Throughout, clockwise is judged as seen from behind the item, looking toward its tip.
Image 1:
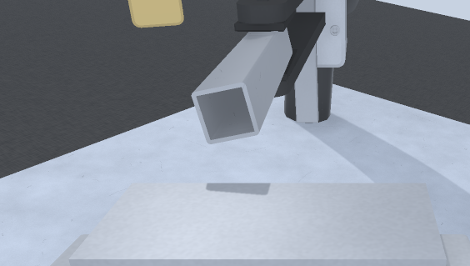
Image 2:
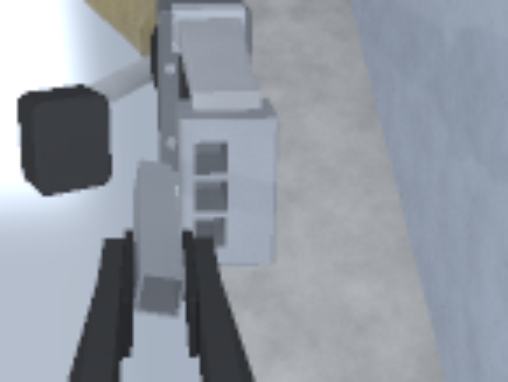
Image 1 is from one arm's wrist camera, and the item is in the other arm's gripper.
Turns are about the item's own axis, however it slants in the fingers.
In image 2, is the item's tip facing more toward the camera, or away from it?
Away
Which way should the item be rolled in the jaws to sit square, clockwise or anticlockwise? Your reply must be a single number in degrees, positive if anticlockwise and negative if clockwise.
11
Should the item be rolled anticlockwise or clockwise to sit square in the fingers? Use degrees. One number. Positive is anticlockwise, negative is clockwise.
11
